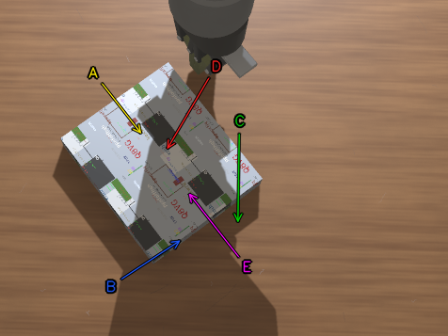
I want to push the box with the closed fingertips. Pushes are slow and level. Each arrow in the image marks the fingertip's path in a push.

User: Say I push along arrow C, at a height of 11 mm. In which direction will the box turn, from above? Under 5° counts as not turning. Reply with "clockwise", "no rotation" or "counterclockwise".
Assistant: clockwise
